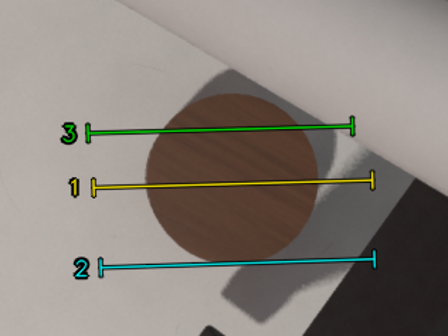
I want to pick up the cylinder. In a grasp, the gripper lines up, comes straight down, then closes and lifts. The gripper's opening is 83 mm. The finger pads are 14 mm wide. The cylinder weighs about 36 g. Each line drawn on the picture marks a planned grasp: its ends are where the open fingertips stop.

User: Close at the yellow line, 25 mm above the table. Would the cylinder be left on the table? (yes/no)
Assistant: no
